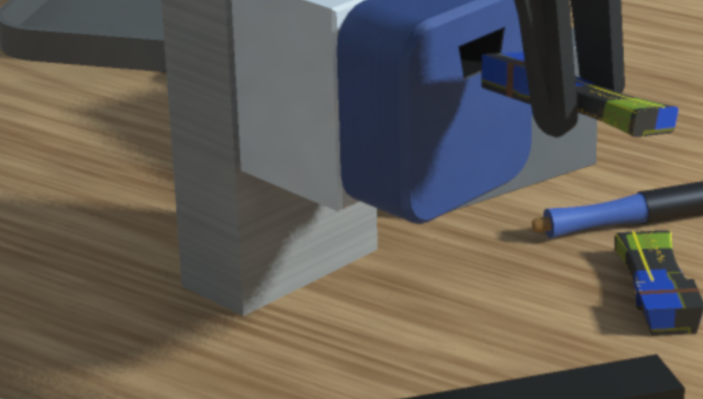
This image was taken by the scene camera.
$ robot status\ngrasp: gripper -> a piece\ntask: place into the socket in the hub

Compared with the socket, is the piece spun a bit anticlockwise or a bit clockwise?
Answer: clockwise
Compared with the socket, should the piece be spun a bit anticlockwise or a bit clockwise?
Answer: anticlockwise
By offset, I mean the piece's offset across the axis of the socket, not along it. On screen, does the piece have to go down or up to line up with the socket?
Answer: Up
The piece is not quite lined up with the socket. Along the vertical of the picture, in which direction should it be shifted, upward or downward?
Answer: Upward
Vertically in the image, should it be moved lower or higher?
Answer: Higher
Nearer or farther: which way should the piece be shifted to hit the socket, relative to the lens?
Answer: Farther
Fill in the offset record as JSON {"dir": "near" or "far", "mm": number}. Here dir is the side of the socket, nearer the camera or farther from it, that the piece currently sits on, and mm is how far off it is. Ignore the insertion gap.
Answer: {"dir": "near", "mm": 5.8}
